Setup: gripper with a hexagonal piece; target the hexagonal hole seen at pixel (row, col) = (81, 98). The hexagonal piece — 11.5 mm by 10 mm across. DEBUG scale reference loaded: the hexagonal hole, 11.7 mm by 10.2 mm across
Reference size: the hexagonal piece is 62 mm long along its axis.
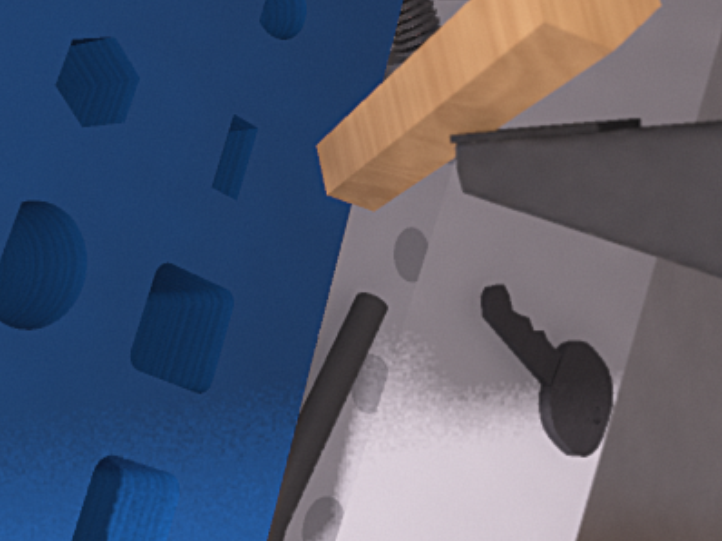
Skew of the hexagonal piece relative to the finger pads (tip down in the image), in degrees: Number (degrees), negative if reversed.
13

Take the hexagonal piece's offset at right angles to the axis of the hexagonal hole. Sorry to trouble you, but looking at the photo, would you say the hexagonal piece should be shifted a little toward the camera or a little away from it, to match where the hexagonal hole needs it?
toward

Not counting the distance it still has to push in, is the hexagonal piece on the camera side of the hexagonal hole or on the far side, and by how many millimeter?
On the far side, 17 mm.

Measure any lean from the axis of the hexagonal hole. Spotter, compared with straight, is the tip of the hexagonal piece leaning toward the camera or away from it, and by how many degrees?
Away from the camera, 29°

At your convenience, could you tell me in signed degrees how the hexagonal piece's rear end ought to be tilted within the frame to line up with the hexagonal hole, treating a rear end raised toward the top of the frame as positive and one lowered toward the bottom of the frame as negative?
-13°

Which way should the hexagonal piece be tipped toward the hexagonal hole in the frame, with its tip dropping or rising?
rising

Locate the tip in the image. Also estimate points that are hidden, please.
[363, 162]

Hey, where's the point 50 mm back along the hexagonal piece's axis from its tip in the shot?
[532, 26]

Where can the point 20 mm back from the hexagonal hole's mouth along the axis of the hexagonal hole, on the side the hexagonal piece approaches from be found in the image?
[213, 61]

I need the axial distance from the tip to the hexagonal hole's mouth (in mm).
24 mm

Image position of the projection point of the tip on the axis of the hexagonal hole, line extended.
[238, 56]
